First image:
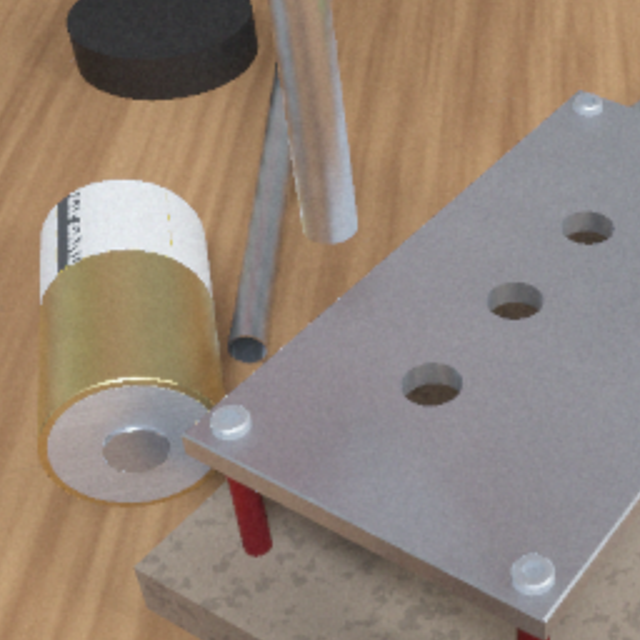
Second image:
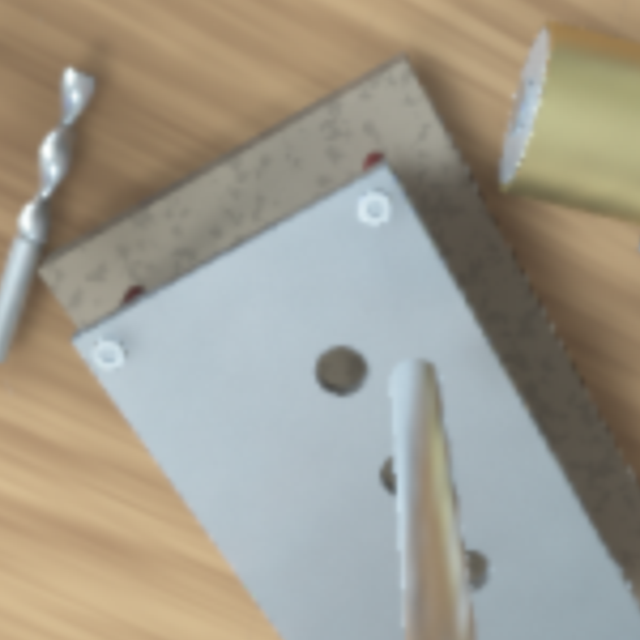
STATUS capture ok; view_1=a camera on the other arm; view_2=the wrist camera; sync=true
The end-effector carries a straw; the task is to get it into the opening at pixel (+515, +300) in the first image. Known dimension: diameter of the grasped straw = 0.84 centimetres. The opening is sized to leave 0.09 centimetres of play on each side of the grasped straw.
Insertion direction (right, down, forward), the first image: [-0.03, 0.73, 0.68]
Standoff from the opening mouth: 26.9 mm
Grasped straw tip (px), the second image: [415, 381]
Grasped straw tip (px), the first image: [330, 227]
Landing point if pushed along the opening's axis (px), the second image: [412, 324]
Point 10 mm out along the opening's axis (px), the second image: [407, 499]
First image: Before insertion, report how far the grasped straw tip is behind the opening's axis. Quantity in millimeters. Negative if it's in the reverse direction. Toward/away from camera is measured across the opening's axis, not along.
-11.0
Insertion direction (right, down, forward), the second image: [0.00, -0.43, 0.90]
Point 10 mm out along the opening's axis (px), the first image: [514, 256]
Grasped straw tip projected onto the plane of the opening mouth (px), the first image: [347, 354]
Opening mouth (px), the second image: [406, 475]
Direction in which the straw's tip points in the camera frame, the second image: [-0.02, -0.43, 0.90]
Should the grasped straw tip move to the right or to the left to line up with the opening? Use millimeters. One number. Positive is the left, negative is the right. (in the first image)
-29.3
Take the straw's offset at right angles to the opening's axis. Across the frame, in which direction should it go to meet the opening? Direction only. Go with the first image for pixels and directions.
right
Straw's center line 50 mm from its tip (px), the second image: [430, 530]
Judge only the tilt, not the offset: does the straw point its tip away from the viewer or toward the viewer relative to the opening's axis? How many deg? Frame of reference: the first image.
Toward, 1°
